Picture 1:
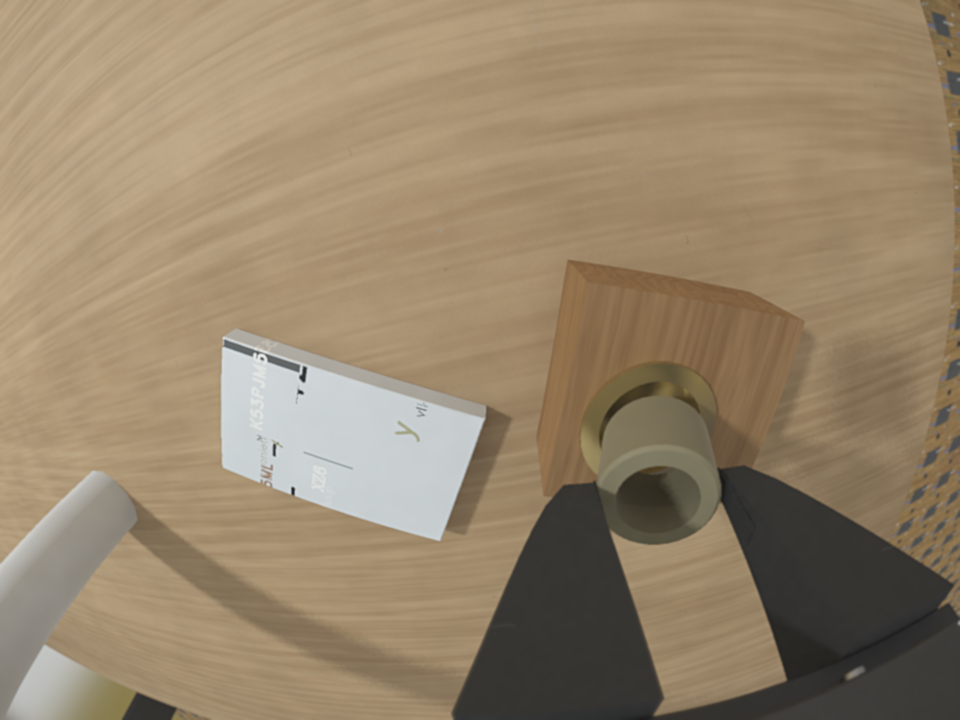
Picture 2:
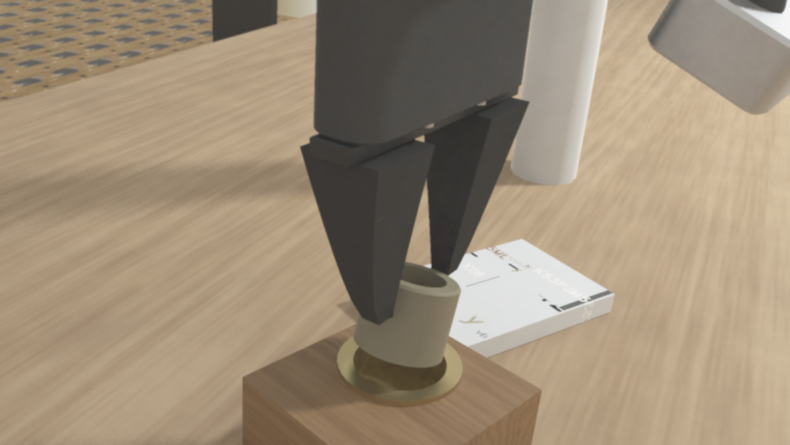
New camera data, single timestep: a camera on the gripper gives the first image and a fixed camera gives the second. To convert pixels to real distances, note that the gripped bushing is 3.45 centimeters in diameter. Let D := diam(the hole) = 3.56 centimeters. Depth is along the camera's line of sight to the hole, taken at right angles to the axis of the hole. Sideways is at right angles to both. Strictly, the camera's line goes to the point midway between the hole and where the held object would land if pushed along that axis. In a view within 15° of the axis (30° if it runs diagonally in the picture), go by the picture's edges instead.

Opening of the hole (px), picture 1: (651, 430)
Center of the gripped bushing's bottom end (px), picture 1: (655, 444)
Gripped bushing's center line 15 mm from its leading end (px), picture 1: (657, 472)
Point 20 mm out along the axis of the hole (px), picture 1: (670, 466)
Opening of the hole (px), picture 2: (400, 361)
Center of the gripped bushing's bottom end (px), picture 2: (398, 346)
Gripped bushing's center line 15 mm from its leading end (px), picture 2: (407, 309)
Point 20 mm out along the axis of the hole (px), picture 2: (404, 316)
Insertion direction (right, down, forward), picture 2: [-0.08, 0.90, 0.43]
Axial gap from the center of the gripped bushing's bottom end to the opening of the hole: 6 mm
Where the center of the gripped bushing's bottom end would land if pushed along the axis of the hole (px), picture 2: (396, 359)
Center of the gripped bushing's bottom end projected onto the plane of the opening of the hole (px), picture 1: (650, 434)
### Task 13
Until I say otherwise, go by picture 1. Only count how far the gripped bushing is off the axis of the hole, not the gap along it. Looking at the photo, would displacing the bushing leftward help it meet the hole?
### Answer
No
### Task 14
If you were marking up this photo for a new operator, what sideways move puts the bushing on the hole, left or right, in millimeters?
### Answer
Right, 1 mm
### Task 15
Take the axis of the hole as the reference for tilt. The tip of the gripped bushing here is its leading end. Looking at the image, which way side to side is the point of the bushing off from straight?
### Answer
Right
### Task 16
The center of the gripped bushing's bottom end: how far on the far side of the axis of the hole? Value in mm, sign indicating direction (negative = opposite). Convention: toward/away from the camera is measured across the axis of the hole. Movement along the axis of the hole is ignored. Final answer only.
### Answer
1
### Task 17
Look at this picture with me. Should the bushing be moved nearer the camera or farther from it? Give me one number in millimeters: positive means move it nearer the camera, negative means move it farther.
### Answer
+1 mm
